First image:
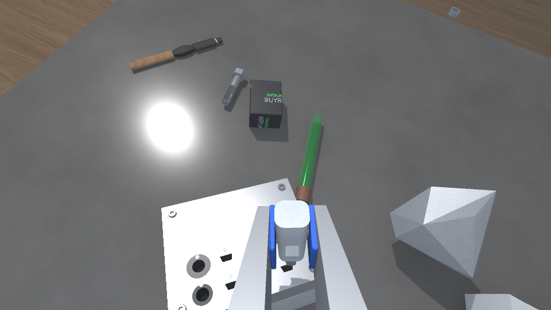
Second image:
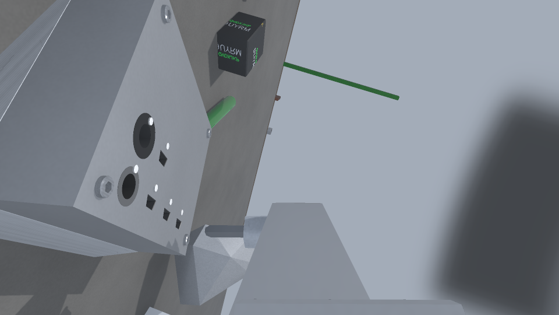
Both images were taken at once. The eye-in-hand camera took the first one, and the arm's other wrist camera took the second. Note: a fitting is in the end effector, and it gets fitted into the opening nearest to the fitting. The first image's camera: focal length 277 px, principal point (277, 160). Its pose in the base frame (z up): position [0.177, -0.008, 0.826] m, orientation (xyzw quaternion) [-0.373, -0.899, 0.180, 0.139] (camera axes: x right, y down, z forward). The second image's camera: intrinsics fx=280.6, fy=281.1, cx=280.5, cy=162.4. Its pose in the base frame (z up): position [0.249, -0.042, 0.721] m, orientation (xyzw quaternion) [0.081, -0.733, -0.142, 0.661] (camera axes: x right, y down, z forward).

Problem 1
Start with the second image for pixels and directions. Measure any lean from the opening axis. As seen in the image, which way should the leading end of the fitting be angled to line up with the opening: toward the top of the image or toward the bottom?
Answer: top
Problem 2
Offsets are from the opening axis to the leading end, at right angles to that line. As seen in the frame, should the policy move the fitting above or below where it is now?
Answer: Above
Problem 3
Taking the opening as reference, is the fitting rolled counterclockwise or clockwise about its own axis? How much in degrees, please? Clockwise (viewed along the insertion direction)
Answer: 17.9° clockwise
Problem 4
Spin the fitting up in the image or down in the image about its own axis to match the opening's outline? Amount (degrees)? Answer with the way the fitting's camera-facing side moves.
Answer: 17.9° down
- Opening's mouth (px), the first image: (287, 267)
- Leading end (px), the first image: (290, 264)
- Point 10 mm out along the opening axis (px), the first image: (288, 260)
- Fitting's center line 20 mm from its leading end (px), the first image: (291, 244)
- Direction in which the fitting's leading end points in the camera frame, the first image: [0.03, 0.67, 0.74]
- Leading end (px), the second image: (205, 231)
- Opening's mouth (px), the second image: (178, 224)
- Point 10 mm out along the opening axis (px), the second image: (206, 226)
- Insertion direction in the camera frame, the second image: [-1.00, -0.09, -0.02]
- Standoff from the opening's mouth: 10.2 mm
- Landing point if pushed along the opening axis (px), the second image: (177, 229)
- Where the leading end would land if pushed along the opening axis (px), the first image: (289, 271)
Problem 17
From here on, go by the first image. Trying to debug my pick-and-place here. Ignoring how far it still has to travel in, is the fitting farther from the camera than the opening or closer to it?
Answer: Closer
